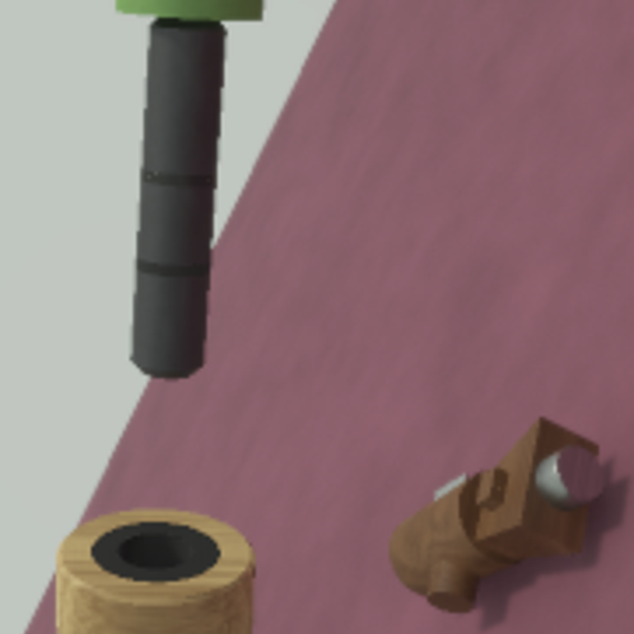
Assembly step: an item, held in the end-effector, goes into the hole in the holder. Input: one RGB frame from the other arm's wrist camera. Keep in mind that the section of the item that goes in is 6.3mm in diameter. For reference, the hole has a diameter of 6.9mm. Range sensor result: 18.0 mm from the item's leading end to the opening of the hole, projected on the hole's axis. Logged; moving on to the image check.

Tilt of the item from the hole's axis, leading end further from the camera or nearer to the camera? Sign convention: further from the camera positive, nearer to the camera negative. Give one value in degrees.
-7
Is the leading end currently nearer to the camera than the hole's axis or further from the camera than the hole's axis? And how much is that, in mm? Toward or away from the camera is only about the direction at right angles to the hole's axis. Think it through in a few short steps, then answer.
Leading end at (166, 372), hole at (155, 551)
Gap along the axis ≈ 18.0 mm
Pushed straight in, it lands at (163, 558)
Its miss has a component of 7.3 px nearer to the camera
Scale that way ≈ 5.2 px/mm
Offset = 7.3 / 5.2 = 1.4 mm
Answer: nearer, 1.4 mm
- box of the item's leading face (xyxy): [140, 366, 192, 379]
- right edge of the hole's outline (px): (193, 551)
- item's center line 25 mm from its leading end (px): (185, 77)
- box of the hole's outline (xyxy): [117, 534, 193, 569]
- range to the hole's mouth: 15.2 cm
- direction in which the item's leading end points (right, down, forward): [-0.06, 0.96, 0.26]
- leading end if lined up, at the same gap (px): (157, 366)
